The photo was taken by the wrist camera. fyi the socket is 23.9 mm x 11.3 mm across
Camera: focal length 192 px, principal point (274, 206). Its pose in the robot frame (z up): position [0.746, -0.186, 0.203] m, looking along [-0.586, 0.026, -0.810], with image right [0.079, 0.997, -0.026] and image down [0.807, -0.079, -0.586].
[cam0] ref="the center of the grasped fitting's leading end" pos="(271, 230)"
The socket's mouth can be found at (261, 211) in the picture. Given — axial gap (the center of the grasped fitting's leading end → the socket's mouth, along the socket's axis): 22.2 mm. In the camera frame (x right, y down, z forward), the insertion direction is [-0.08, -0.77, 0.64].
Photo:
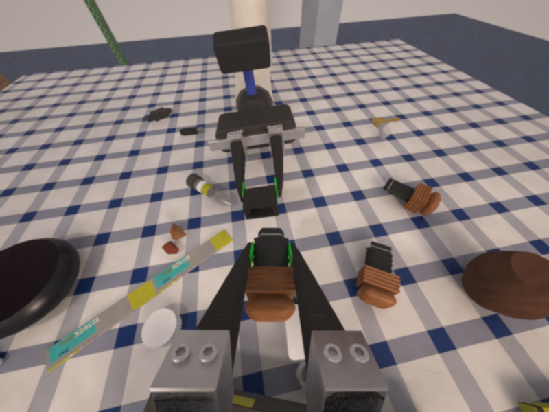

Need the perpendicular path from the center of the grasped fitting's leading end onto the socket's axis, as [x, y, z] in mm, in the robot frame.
[0.2, -7.6, -3.4]
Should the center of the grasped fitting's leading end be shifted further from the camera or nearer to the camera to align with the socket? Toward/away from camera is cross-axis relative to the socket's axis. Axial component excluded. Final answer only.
further
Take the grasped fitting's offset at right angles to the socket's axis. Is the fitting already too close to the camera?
Yes
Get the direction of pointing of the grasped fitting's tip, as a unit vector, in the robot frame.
[-1.00, 0.08, -0.01]
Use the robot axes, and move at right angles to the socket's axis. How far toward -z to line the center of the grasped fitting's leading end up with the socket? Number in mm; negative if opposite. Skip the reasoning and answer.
+3.4
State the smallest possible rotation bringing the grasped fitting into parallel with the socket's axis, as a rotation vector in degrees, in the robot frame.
[0, -3, 5]
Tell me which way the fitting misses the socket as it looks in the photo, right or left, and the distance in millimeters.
Right, 7.5 millimeters
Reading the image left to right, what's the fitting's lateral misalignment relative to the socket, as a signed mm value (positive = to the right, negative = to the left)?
+7.5 mm
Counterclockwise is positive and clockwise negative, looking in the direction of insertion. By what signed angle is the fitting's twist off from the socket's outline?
-7°
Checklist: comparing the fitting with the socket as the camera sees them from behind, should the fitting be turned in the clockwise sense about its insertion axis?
No
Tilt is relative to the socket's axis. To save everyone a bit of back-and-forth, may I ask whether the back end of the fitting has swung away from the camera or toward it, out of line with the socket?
Away
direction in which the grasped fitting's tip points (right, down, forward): [0.00, -0.81, 0.59]
